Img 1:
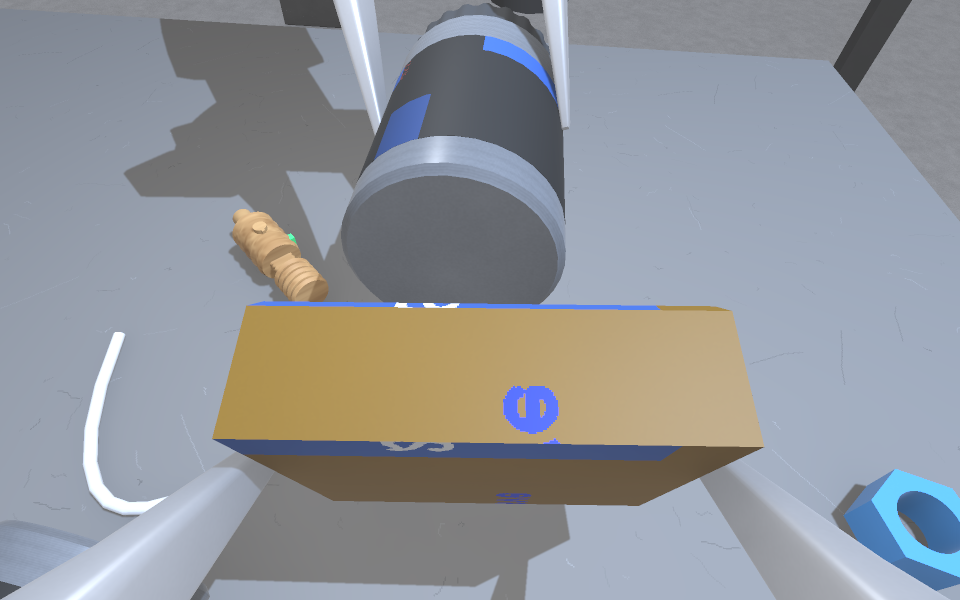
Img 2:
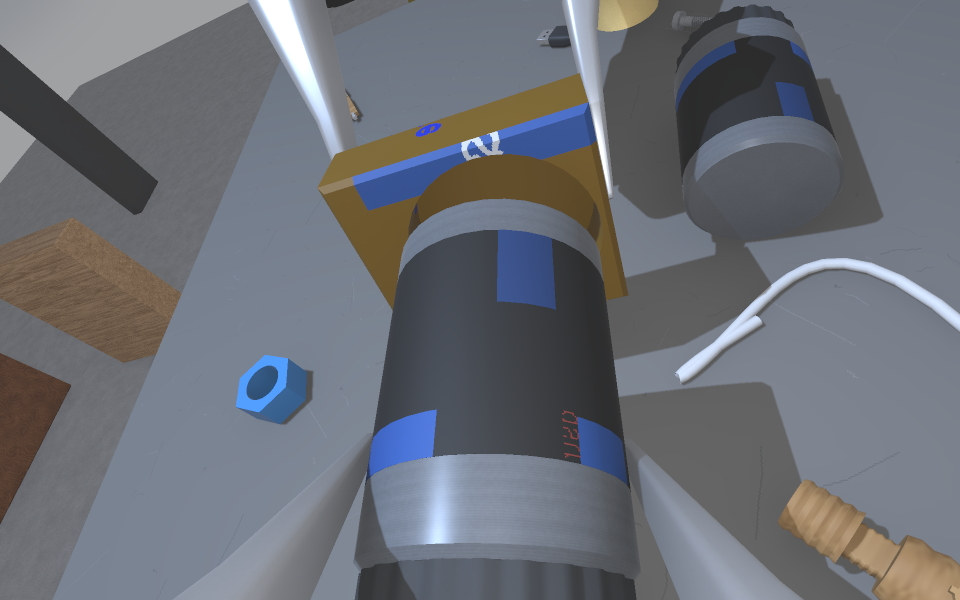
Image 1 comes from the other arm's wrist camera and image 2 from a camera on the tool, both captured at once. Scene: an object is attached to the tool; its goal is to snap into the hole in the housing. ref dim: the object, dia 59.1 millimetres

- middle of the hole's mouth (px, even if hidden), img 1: (457, 371)
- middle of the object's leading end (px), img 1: (451, 263)
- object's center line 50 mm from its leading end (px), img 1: (470, 153)
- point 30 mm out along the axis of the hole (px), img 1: (461, 271)
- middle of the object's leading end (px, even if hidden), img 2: (500, 266)
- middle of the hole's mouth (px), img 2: (504, 244)
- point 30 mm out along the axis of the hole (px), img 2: (504, 300)
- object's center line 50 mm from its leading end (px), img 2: (497, 424)
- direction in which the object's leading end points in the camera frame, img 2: [0.03, -0.82, 0.58]
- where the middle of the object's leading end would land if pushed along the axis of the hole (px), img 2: (500, 219)
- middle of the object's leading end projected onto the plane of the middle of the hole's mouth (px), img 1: (447, 356)
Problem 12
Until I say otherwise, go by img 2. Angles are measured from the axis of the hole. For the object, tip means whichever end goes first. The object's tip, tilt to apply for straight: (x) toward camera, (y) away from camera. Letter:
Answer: y
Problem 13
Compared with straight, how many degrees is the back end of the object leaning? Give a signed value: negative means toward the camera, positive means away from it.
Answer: +13°
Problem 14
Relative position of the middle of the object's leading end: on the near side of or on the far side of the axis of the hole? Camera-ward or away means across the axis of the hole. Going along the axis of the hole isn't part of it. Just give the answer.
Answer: near side
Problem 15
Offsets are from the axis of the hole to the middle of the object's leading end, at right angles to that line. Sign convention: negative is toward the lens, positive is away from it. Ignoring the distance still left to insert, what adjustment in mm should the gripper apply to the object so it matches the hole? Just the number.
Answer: 10
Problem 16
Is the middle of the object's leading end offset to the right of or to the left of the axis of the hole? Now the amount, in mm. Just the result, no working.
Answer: left, 1 mm
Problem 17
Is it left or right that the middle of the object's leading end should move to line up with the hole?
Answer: right
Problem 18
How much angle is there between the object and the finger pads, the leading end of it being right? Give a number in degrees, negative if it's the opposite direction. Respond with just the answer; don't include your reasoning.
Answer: 0
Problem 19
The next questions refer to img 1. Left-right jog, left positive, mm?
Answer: -3 mm
